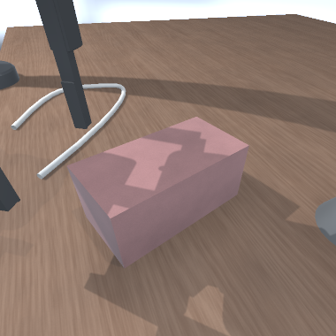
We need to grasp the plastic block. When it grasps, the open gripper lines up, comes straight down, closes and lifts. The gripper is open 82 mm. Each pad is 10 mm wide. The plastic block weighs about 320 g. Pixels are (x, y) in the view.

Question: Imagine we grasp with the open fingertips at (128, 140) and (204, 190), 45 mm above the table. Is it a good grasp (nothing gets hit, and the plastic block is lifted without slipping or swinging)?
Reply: Yes
